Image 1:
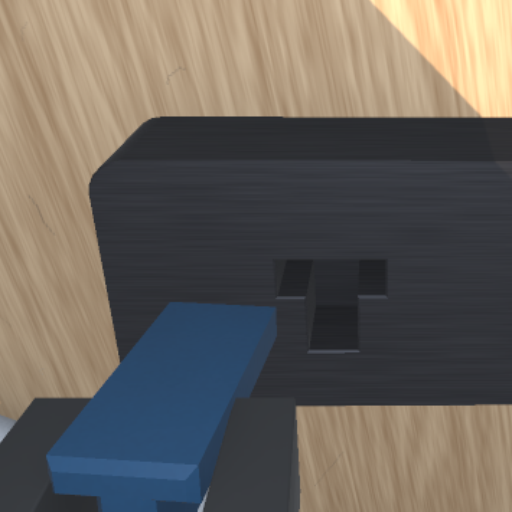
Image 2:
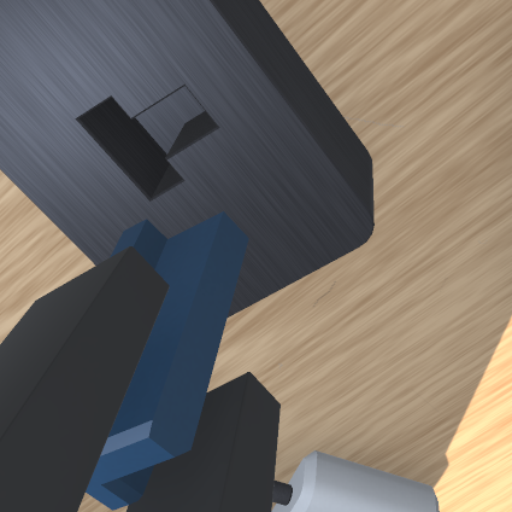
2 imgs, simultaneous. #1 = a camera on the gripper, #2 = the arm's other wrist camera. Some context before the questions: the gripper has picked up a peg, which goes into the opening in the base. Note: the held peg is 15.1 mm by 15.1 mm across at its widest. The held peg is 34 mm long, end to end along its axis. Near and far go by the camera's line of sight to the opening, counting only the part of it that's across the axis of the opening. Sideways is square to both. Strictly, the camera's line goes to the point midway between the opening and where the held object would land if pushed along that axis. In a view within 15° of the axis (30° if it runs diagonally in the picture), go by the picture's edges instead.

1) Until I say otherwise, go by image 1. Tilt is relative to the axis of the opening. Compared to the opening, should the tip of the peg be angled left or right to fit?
Left.
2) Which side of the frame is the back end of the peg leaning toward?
Left
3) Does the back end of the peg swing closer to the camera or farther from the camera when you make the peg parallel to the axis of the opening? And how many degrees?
5° farther
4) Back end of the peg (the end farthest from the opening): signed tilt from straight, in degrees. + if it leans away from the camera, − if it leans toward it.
-5°
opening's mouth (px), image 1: (332, 307)
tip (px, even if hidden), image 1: (227, 347)
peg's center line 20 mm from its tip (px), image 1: (176, 438)
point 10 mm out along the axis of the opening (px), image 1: (327, 346)
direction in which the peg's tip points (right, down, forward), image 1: [0.07, -0.29, 0.95]
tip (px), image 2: (198, 239)
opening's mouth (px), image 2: (157, 134)
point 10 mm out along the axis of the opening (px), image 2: (137, 165)
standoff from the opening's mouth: 10.6 mm
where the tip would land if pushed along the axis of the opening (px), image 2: (212, 201)
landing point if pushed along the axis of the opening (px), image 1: (241, 306)
